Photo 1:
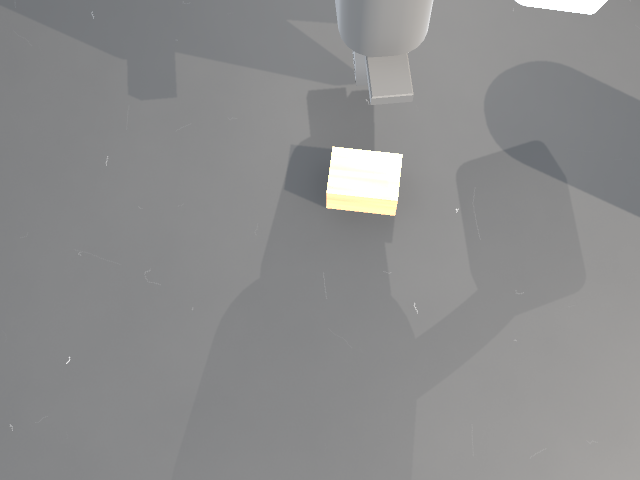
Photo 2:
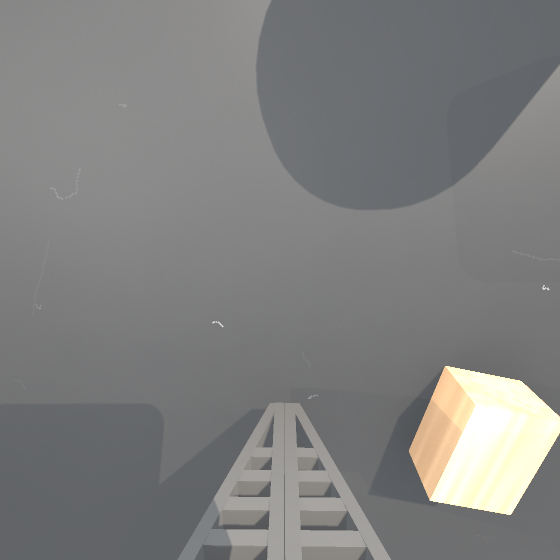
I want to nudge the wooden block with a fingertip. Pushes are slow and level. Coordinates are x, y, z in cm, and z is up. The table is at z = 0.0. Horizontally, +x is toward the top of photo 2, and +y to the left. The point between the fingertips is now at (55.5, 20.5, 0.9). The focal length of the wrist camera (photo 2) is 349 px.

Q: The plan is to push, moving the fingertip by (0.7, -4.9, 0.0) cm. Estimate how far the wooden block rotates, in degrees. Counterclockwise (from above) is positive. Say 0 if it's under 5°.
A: -29

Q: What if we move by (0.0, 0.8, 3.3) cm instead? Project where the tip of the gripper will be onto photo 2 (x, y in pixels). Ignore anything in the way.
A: (244, 537)

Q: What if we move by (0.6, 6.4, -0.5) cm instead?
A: (66, 386)

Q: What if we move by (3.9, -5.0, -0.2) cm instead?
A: (490, 286)
